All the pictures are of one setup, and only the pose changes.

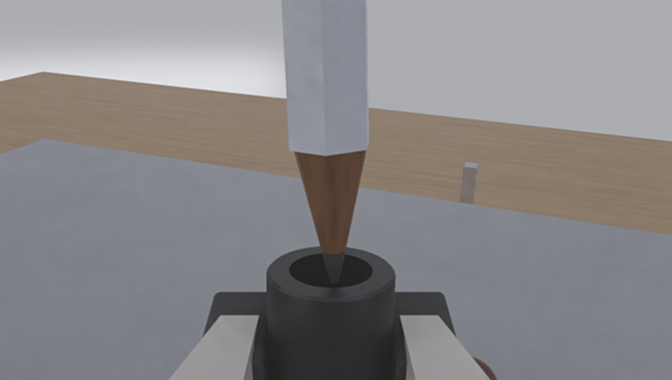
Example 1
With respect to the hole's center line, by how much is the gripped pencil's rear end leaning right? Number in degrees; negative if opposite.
-3
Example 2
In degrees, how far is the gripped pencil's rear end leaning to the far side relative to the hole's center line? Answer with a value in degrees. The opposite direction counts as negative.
0

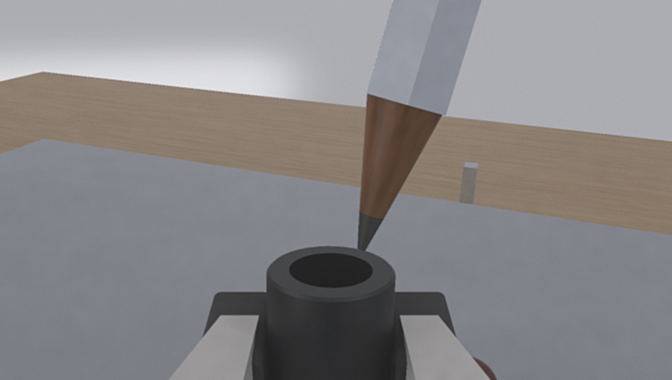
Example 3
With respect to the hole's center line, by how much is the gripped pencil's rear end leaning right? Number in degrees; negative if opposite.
14
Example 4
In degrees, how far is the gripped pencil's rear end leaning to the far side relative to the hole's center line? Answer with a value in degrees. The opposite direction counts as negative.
7

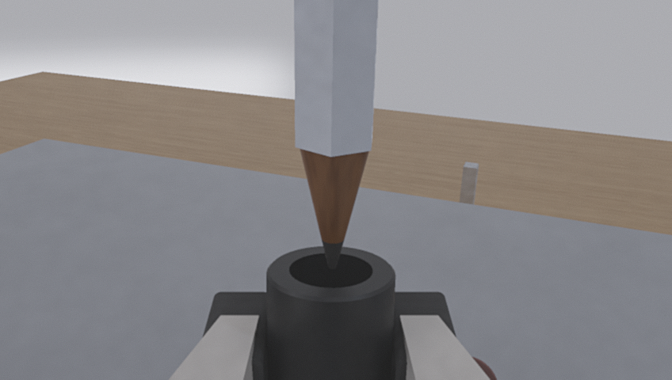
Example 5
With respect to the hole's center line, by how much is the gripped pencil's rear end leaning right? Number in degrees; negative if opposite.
0
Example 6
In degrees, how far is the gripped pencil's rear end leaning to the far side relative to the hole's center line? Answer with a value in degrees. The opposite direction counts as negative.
-7

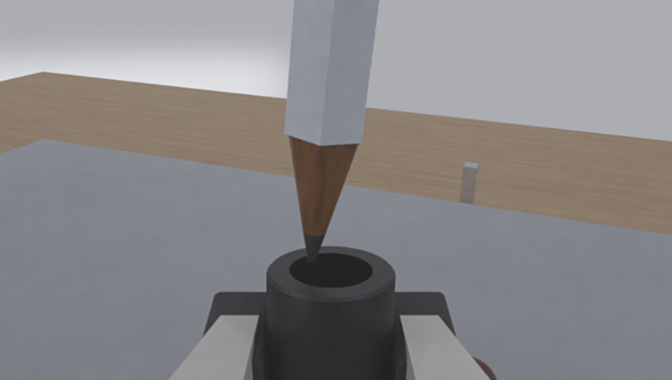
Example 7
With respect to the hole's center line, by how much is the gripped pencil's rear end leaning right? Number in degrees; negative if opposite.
5
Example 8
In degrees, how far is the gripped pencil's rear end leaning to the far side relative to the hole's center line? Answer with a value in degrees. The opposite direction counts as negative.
-6

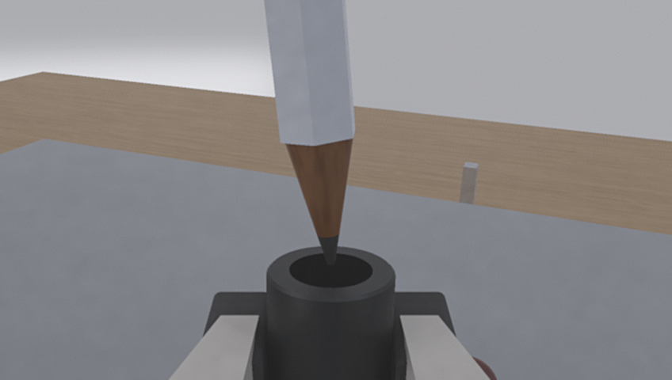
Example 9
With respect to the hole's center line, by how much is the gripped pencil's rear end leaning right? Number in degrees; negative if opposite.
-6
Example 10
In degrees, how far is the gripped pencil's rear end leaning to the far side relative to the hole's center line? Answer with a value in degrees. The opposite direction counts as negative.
-1

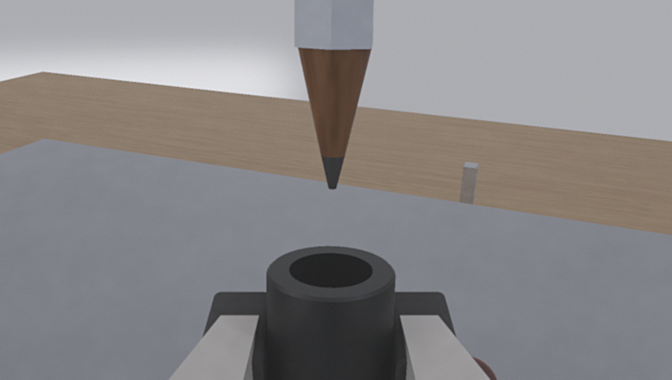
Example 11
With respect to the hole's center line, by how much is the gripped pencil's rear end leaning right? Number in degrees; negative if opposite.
0
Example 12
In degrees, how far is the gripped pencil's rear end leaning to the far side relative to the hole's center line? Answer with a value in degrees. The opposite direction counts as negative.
0

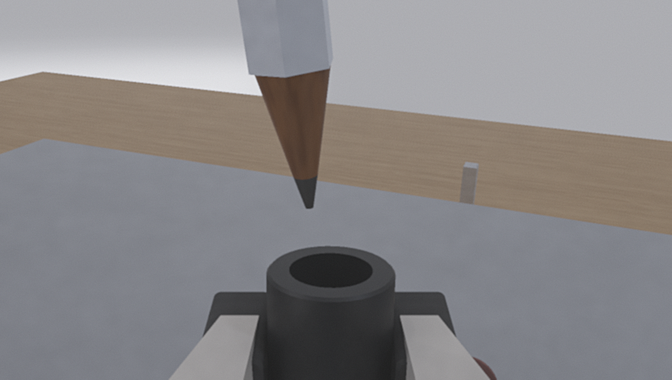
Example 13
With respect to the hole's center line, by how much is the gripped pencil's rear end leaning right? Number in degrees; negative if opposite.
-7
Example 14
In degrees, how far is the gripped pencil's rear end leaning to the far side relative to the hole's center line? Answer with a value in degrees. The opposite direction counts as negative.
-6
